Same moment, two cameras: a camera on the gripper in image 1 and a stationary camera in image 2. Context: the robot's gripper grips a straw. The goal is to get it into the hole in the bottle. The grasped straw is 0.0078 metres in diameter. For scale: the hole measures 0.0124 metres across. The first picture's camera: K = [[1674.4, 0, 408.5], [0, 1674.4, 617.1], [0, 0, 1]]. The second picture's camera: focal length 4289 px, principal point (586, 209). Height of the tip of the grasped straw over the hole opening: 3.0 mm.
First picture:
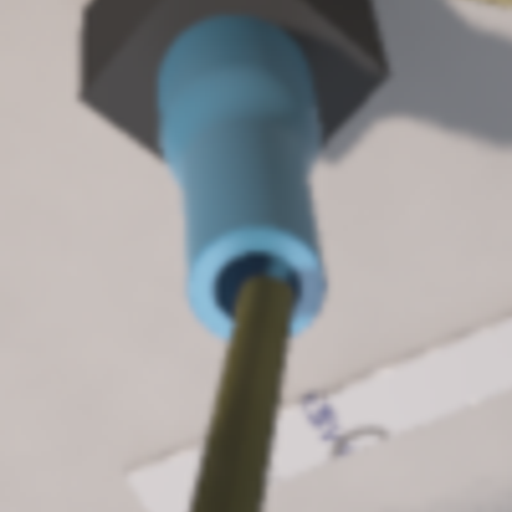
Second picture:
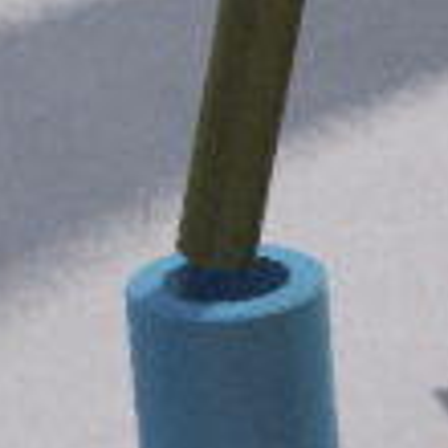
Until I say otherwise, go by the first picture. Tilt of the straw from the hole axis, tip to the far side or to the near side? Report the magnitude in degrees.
12 deg to the far side
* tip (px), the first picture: (267, 302)
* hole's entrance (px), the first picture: (257, 290)
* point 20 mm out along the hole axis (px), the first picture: (266, 375)
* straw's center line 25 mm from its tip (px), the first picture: (252, 376)
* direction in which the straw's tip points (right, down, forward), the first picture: [0.00, -0.53, 0.85]
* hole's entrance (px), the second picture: (225, 278)
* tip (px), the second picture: (215, 253)
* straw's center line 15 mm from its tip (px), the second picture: (242, 106)
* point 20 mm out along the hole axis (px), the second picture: (209, 79)
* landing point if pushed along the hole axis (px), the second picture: (218, 282)
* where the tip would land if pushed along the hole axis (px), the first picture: (265, 290)
